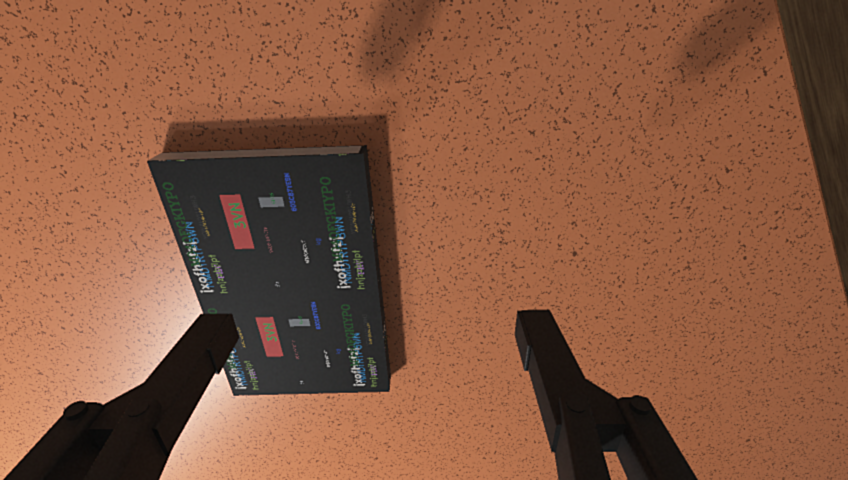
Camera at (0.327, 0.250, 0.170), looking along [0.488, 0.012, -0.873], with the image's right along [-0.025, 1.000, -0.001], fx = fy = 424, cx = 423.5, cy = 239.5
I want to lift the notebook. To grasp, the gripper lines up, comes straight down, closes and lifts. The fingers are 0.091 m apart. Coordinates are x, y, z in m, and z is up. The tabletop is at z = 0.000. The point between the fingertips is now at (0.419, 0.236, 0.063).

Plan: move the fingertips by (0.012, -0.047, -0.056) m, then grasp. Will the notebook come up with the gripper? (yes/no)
yes

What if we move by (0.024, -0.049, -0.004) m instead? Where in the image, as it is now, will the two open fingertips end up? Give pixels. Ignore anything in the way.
(117, 365) and (369, 363)

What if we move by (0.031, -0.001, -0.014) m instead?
(261, 362) and (494, 359)

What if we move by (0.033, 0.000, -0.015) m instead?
(267, 363) and (497, 361)

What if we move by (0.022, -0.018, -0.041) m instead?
(241, 301) and (450, 298)

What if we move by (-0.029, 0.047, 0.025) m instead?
(366, 304) and (744, 300)
